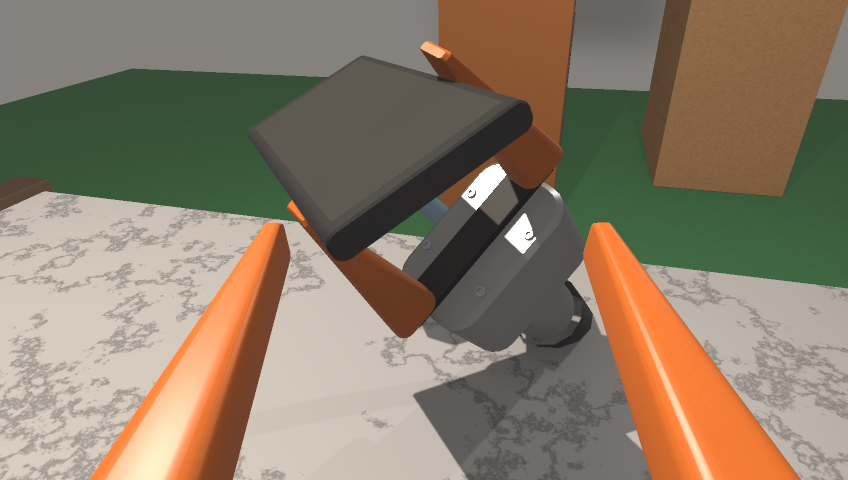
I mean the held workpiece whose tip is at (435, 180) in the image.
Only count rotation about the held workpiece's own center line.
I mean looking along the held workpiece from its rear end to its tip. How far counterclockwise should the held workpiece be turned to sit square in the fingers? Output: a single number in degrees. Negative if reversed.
-16
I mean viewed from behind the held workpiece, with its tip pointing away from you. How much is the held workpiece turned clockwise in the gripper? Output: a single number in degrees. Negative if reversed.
-16
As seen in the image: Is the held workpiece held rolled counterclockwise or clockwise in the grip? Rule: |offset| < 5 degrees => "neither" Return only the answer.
Clockwise
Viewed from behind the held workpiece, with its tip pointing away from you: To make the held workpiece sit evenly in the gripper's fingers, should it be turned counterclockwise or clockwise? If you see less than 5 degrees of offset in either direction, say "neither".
Clockwise
